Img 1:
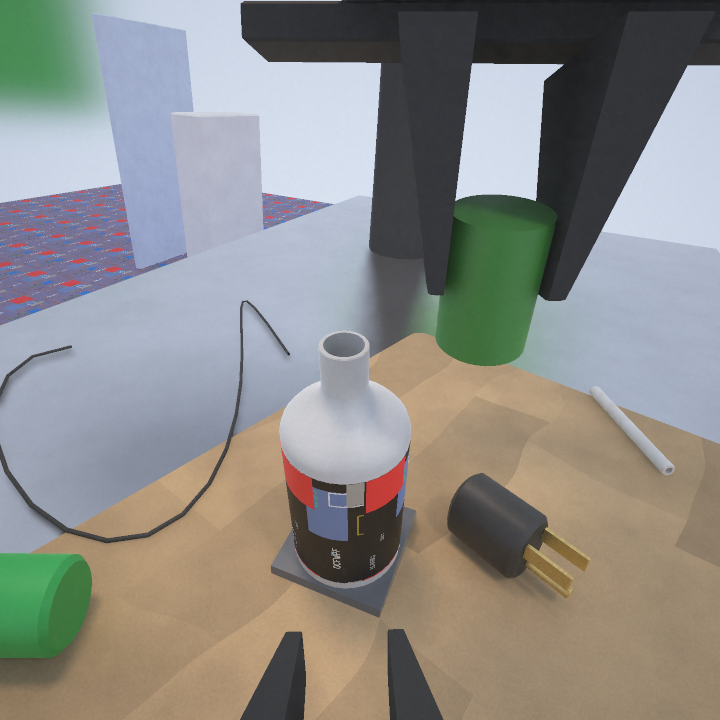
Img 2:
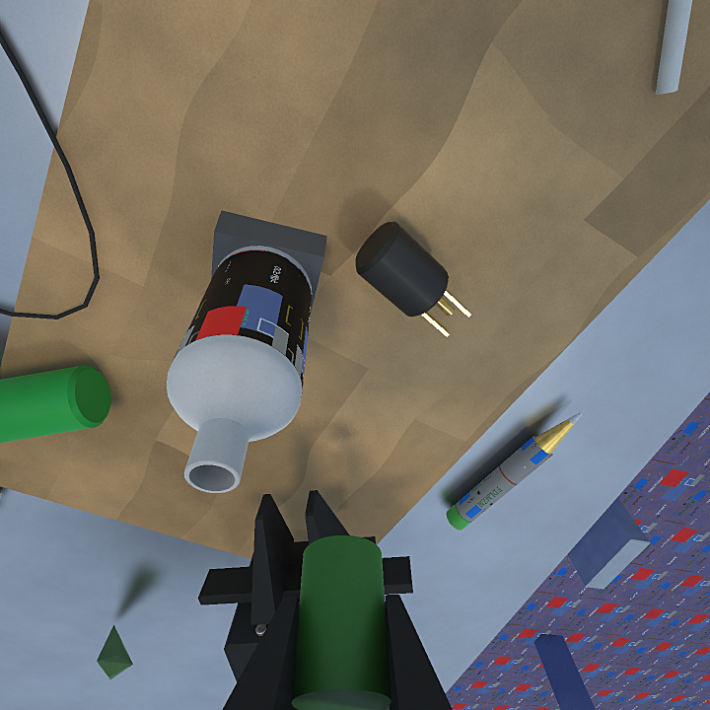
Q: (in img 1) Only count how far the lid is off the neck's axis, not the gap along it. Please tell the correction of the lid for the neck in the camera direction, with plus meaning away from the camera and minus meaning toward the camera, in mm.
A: +14 mm

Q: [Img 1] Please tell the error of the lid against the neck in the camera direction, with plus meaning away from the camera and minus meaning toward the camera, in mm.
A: -14 mm

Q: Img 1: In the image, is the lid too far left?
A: No

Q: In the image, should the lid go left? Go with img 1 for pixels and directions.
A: Yes

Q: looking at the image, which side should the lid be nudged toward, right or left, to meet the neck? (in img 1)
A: left
